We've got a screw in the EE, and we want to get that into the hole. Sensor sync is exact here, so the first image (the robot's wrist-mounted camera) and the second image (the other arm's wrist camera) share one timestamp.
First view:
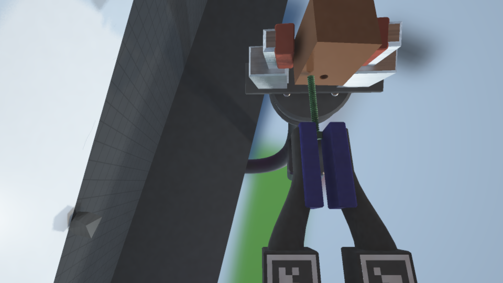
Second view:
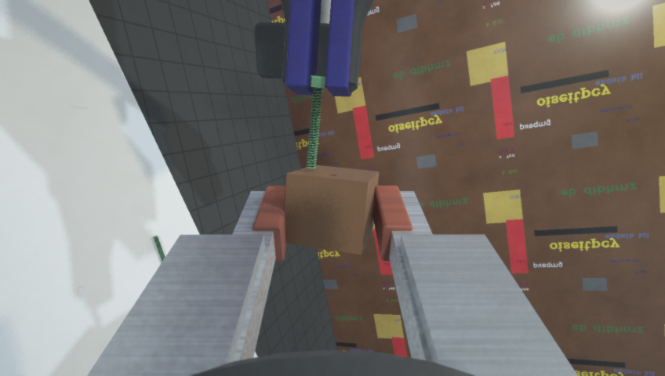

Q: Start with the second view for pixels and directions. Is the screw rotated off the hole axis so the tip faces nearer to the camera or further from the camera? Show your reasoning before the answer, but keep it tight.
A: If it were straight, the screw would be seen about 83° from end-on
It's seen about 73° from end-on
Its tail end leans 83 - 73 = 10° nearer to the camera, so its tip points further from the camera
Answer: Further
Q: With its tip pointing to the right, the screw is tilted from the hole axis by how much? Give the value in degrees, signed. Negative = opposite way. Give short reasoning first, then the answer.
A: Tip at (311,167)
20 mm back along its center line: (316,100)
If it were straight, that would be at (315,100)
The difference has a component of 1.7 px to the right
At about 3.48 px/mm, that's 1.7 / 3.48 = 0.5 mm
Its tail end leans asin(0.5 / 20) = 1° that way, so its tip points to the left
Answer: -1
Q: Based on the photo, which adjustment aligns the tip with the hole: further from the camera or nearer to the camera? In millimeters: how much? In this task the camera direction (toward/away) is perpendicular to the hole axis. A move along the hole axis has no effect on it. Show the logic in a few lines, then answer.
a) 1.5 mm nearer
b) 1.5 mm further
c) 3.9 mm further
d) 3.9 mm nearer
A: The second view: tip at (311,167), hole at (330,174)
The first view: tip at (310,76), hole at (323,77)
Let g be the gap along the axis, d the offset away from the second view's camera, and s the offset to the right in the second view
s ≈ -5.8 mm
In the second view it looks 1.6 mm out along the axis: 0.99 g + 0.13 d = 1.6
In the first view it looks -1.3 mm out along the axis: 0.88 g - 0.47 d + 0.08 s = -1.3
Solving: g = 1.1 mm, d = 3.9 mm
Answer: d
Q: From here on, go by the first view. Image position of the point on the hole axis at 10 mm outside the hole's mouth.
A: (326,98)
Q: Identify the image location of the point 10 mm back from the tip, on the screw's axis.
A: (312,99)
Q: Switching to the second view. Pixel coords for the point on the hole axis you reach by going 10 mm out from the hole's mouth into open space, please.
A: (332,140)
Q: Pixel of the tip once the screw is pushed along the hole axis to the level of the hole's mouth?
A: (310,171)
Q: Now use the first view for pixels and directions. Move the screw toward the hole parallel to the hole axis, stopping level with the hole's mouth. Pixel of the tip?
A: (310,73)
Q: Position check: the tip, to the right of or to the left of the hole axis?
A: Left
